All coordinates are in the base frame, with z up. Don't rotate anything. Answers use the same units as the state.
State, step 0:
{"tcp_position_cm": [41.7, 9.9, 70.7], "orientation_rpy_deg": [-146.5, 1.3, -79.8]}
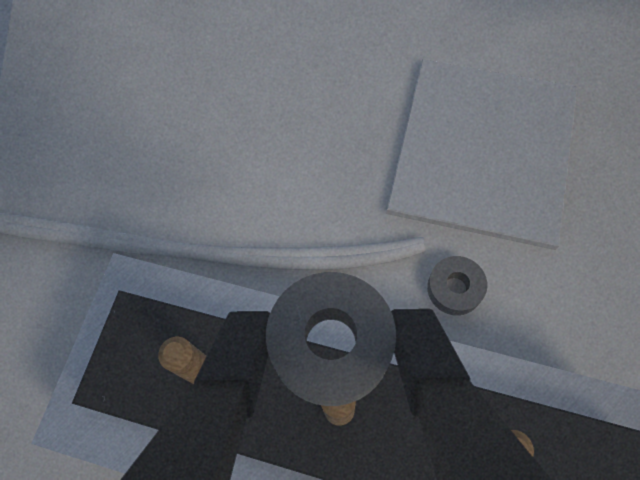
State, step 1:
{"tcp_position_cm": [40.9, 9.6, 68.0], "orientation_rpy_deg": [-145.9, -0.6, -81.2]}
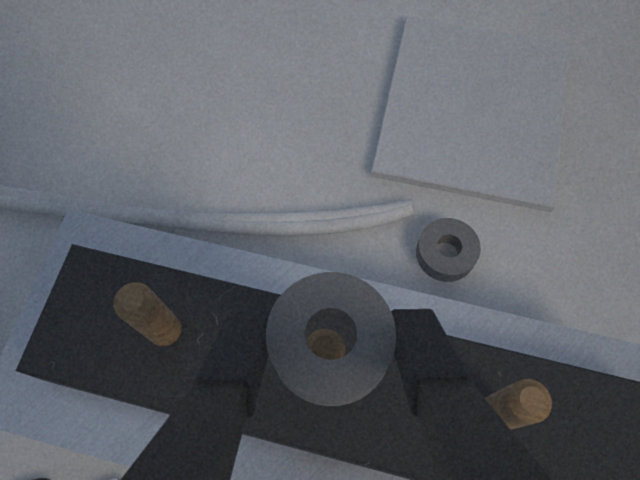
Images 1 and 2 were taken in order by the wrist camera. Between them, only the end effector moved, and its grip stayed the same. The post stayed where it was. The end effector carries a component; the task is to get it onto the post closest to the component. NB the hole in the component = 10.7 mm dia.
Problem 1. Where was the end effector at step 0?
[41.7, 9.9, 70.7]
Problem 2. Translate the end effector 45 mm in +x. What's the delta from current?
[4.5, 0.0, 0.0]
